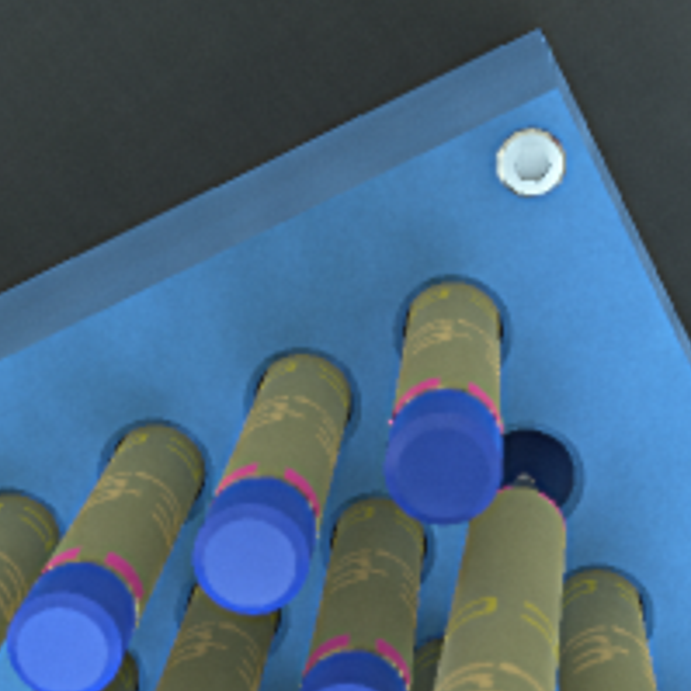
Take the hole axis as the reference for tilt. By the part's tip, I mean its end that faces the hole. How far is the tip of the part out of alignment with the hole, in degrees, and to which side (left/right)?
3.6 degrees, right
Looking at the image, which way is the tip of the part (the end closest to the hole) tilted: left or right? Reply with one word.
right
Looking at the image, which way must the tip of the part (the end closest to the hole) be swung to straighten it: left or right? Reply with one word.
left
